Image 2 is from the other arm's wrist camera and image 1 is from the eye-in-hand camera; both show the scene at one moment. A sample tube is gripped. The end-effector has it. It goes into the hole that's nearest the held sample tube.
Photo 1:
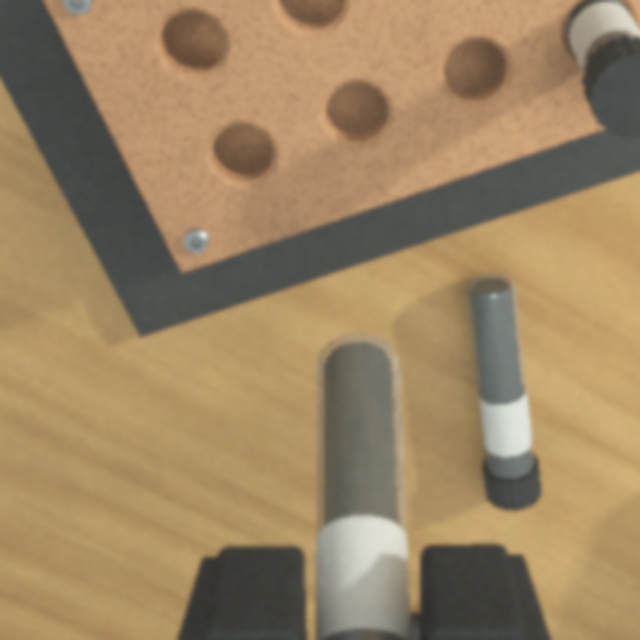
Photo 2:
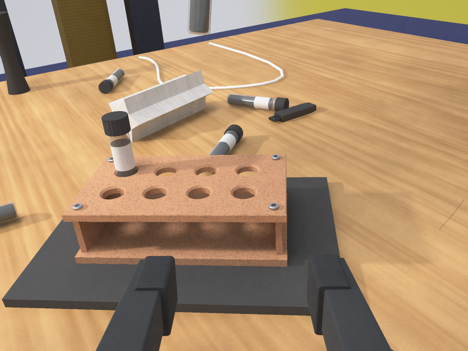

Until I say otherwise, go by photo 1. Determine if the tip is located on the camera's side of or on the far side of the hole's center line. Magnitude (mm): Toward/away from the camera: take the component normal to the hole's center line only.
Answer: far side, 6 mm
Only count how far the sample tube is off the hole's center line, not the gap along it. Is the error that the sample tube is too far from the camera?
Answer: Yes
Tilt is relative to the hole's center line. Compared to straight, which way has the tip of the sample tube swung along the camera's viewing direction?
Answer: Toward the camera
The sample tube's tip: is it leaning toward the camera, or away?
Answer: toward
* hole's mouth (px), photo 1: [356, 114]
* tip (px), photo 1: [357, 356]
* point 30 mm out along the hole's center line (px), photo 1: [357, 190]
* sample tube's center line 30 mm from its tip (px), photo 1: [361, 562]
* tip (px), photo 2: [198, 33]
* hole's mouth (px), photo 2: [206, 170]
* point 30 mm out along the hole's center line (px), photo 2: [200, 115]
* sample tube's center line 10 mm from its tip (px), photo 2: [199, 10]
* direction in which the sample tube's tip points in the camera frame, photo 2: [-0.06, 0.97, 0.22]
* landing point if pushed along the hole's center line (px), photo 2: [212, 164]
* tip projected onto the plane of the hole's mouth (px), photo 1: [356, 148]
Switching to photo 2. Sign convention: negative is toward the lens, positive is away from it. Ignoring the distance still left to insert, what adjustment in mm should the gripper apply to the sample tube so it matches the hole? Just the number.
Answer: -5
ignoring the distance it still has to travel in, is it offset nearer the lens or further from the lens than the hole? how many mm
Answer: further from the lens, 5 mm
